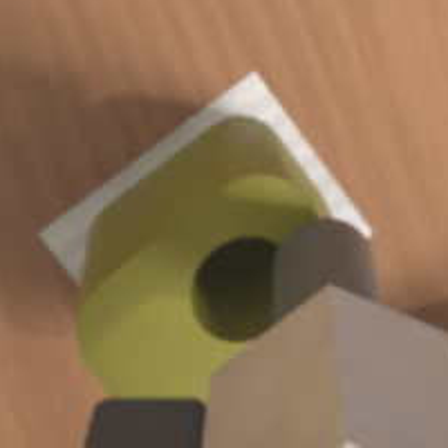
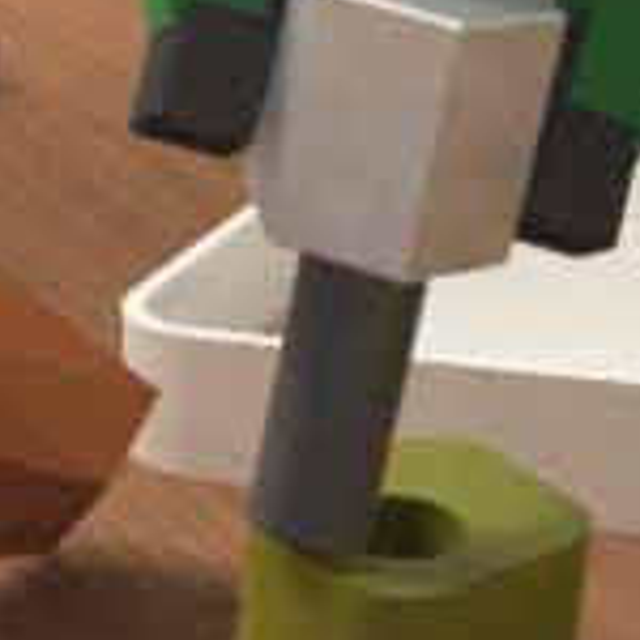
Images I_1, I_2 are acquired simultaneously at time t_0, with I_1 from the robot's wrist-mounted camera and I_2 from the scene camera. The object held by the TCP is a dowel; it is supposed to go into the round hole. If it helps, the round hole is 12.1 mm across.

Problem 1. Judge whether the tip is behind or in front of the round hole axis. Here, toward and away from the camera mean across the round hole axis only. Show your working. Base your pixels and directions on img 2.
Img 2: tip at (309, 520), round hole at (401, 527)
Img 1: tip at (324, 268), round hole at (244, 289)
Let g be the gap along the axis, d the offset away from img 2's camera, and s the offset to the right in img 2
s ≈ -8.4 mm
In img 2 it looks -0.2 mm out along the axis: 0.88 g + 0.48 d + 0.01 s = -0.2
In img 1 it looks 0.5 mm out along the axis: 0.43 g + 0.84 d - 0.31 s = 0.5
Solving: g = 1.7 mm, d = -3.4 mm
Answer: In front
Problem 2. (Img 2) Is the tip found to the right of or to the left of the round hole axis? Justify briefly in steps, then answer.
Tip at (309, 520), round hole at (401, 527)
Gap along the axis ≈ 1.8 mm
Pushed straight in, it lands at (308, 537)
Its miss has a component of 91.8 px to the left
Scale that way ≈ 10.92 px/mm
Offset = 91.8 / 10.92 = 8.4 mm
Answer: Left
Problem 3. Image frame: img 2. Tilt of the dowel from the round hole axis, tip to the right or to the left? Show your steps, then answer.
Tip at (309, 520)
30 mm back along its center line: (374, 219)
If it were straight, that would be at (333, 216)
The difference has a component of 41.8 px to the right
At about 11.6 px/mm, that's 41.8 / 11.6 = 3.6 mm
Its rear end leans asin(3.6 / 30) = 7° that way, so its tip points to the left
Answer: Left
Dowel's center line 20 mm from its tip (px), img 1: (333, 363)
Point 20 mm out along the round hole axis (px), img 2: (419, 331)
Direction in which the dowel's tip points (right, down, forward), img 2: [-0.18, 0.89, 0.43]
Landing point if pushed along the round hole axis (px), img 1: (321, 261)
